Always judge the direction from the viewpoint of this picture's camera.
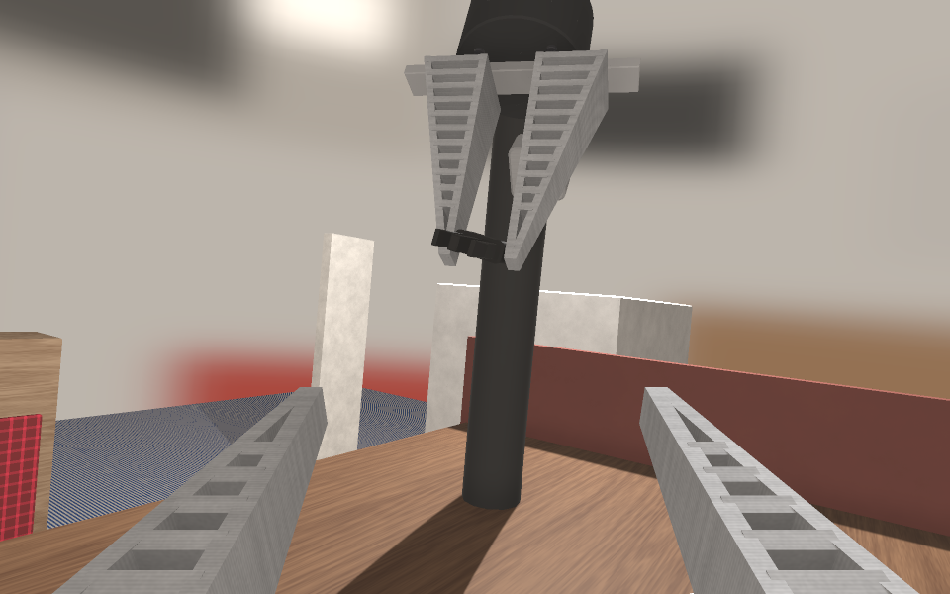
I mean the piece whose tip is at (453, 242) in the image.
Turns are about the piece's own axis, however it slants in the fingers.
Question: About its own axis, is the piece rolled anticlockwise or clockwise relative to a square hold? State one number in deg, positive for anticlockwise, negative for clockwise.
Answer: -14
